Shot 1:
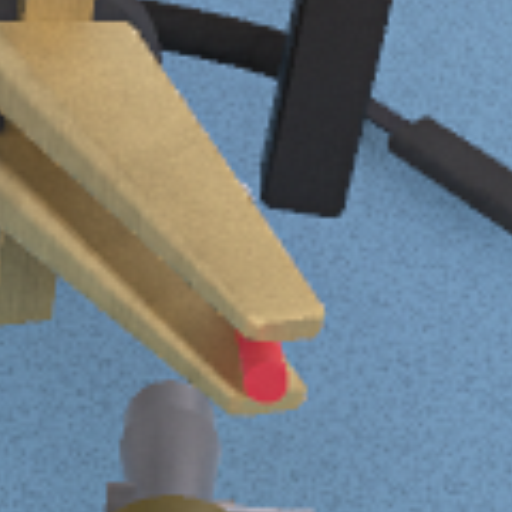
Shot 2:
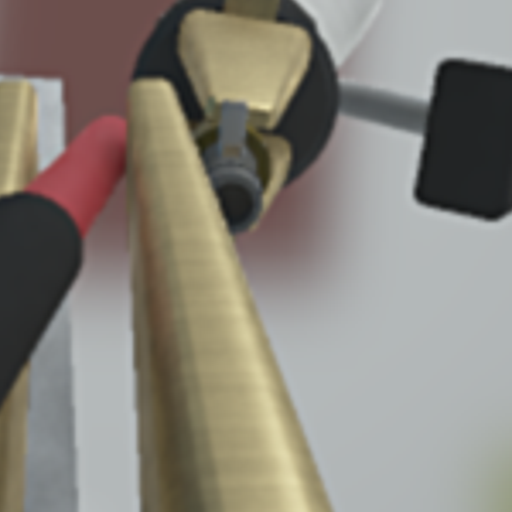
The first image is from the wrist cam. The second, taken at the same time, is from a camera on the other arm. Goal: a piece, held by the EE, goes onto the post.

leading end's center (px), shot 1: [169, 420]
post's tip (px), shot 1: [266, 383]
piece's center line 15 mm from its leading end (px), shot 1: [170, 480]
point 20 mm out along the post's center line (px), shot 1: [276, 435]
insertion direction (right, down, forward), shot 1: [-0.03, -0.43, 0.90]
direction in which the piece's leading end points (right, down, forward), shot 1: [-0.02, -0.47, 0.88]
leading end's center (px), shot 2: [231, 204]
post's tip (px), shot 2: [110, 143]
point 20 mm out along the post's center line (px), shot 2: [127, 122]
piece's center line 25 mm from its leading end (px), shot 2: [228, 178]
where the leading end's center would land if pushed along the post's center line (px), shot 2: [222, 287]
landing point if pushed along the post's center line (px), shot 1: [165, 281]
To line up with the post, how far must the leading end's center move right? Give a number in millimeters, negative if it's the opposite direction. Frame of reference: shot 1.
+14.4
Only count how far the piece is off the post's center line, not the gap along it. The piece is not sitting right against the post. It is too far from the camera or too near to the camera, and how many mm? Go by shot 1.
Too near to the camera, by 19.9 mm.
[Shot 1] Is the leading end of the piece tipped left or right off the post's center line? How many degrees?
1° right
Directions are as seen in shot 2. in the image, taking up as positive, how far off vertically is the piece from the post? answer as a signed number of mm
-19.3 mm
